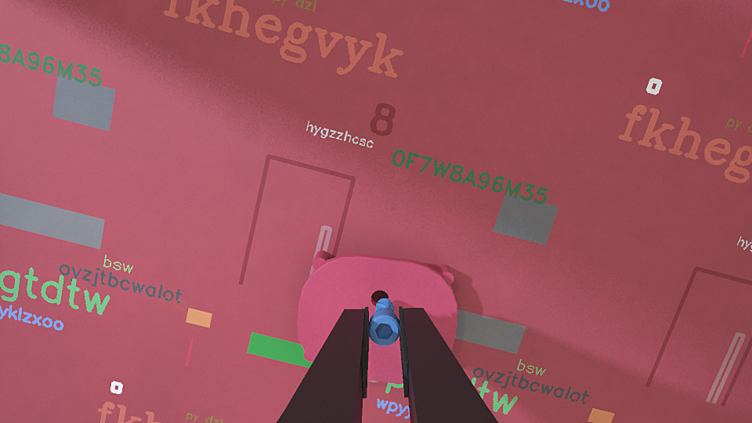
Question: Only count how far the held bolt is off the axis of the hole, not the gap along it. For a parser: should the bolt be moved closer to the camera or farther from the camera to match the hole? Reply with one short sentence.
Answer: It should be moved closer to the camera.
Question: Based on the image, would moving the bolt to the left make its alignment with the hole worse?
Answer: No
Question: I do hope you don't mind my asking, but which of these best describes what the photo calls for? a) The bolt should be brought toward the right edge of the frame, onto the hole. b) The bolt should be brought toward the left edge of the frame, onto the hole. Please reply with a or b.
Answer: b
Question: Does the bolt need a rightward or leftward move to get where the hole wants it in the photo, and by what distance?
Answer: Leftward, 2 mm
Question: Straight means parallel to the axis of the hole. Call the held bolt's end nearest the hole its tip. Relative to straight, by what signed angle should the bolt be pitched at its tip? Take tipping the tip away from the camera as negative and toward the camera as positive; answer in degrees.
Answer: +5°
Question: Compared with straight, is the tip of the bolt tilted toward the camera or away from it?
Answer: The tip is tilted 5° away from the camera.
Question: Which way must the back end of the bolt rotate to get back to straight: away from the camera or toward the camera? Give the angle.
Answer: Away from the camera, 5°
